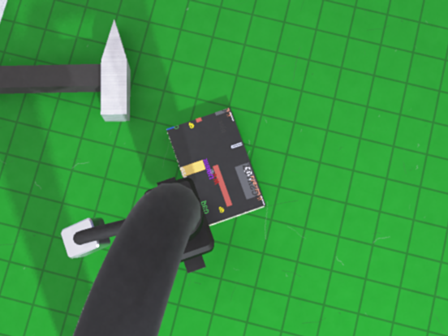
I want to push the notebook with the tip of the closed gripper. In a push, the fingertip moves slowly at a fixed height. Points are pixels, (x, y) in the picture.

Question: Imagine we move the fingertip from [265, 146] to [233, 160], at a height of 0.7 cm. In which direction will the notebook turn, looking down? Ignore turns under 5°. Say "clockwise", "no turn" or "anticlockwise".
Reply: no turn
